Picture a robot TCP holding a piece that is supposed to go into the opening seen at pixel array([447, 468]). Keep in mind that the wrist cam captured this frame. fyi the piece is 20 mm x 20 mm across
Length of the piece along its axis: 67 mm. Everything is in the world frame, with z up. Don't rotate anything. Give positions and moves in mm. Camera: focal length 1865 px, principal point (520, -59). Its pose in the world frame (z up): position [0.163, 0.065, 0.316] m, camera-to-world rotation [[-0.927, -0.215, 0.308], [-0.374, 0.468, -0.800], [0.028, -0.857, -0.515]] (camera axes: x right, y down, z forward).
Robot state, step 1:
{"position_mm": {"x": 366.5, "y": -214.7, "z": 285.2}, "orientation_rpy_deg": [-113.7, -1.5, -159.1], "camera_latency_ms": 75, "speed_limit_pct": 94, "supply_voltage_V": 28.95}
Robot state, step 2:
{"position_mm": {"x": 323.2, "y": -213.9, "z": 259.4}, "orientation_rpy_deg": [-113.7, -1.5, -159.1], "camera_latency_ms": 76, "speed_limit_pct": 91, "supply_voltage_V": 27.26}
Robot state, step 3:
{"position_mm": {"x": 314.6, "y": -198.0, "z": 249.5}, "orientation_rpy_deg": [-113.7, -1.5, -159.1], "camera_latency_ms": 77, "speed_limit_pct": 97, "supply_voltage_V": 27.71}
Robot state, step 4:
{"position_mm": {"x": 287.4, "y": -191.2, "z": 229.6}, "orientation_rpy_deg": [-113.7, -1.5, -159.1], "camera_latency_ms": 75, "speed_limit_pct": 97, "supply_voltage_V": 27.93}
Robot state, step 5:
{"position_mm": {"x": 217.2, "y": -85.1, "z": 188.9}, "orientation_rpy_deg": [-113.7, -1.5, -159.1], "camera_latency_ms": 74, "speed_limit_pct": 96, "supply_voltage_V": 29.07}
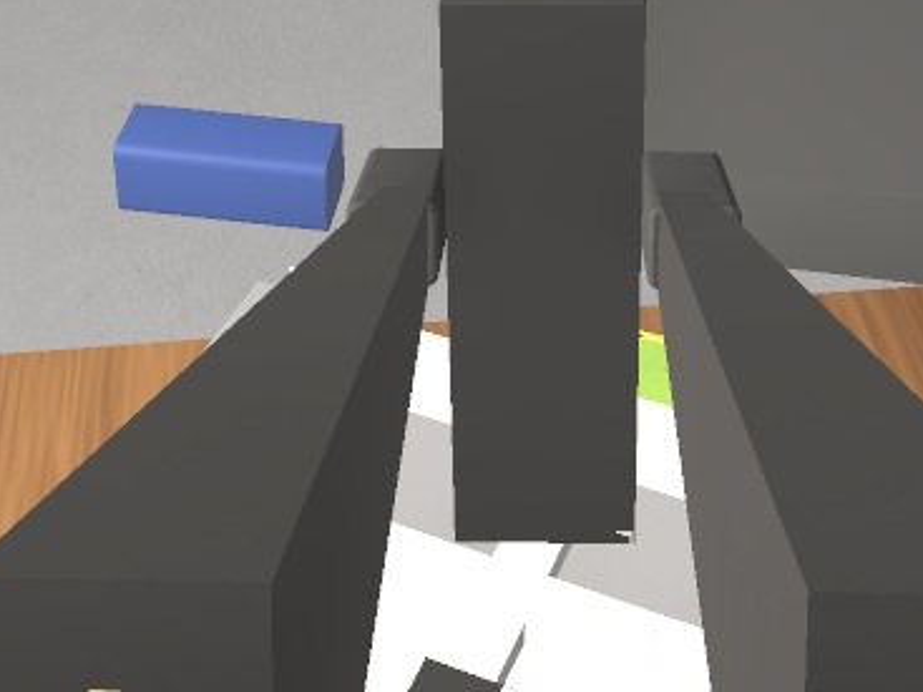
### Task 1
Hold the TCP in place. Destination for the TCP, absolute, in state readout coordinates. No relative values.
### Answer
{"x": 217.2, "y": -85.1, "z": 188.9}
